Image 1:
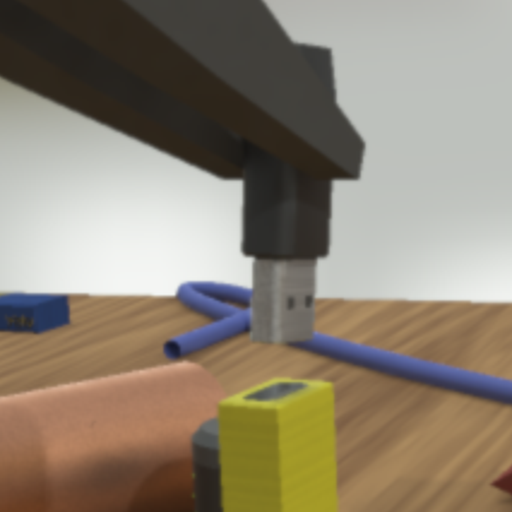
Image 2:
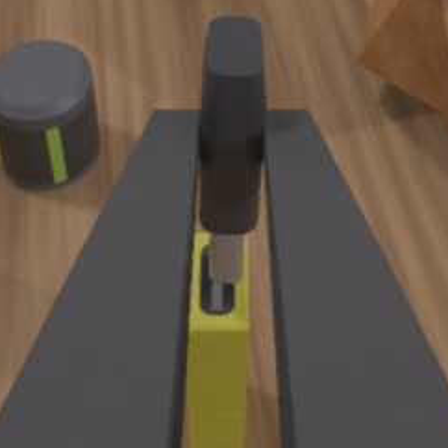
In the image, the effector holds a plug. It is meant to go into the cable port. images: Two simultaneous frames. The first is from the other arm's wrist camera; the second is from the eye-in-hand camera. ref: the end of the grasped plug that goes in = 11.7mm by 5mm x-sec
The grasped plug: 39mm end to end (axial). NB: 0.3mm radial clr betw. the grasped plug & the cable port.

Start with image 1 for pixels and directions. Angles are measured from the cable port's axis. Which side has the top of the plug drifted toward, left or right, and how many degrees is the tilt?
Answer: Right, 5°
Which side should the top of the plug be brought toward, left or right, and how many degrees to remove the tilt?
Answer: Left, 5°
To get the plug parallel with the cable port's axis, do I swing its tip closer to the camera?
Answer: no
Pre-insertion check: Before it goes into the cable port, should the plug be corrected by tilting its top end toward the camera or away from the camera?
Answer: Its top end should be tilted 5° toward the camera.
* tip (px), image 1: (282,340)
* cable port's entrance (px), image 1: (276,391)
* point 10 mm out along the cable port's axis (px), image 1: (272,320)
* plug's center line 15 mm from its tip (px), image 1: (286,230)
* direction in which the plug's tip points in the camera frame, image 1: [-0.04, 0.98, 0.21]
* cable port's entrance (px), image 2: (217,278)
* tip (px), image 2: (225,251)
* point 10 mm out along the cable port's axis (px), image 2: (217,241)
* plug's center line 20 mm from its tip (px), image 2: (230,154)
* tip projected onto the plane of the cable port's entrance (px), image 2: (225,277)
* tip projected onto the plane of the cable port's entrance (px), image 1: (284,391)
